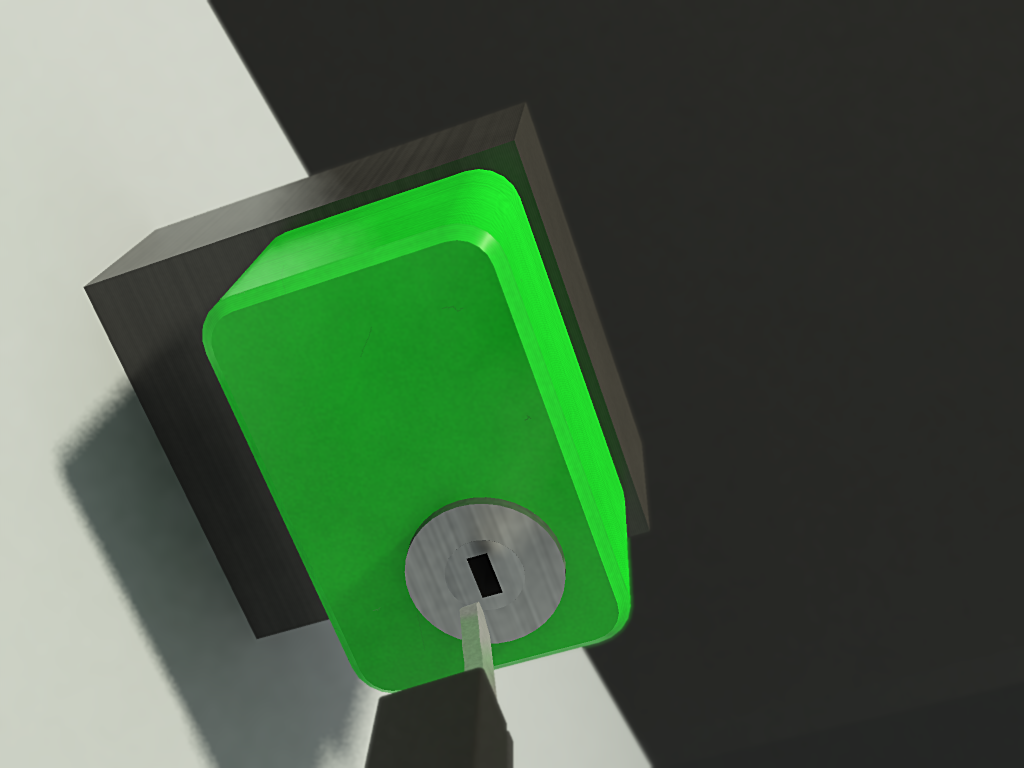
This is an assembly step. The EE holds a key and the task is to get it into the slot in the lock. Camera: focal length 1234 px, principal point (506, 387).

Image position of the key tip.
(472, 609)
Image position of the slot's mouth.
(484, 575)
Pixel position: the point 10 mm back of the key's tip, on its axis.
(476, 646)
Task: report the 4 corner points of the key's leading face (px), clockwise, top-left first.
(462, 607), (478, 601), (483, 612), (466, 618)
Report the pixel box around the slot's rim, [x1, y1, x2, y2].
[466, 552, 502, 597]
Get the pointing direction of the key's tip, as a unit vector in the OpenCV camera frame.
[-0.08, -0.36, 0.93]
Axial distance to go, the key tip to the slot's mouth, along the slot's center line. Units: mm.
9.5 mm
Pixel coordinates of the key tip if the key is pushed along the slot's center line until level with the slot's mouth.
(478, 577)
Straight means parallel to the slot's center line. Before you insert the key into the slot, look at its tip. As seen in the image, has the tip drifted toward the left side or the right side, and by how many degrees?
The left side, 8 degrees
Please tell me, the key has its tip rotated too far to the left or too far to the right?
Too far to the left.
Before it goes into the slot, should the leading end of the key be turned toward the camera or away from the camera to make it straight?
toward
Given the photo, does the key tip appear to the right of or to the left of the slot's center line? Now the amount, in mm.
Left, 1.0 mm
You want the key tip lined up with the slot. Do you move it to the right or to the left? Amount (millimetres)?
Right, 1.0 mm
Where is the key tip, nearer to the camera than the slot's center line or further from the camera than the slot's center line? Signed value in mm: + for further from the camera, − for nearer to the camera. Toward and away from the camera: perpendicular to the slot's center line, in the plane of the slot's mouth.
0.5
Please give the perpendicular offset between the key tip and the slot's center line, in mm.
1.1 mm
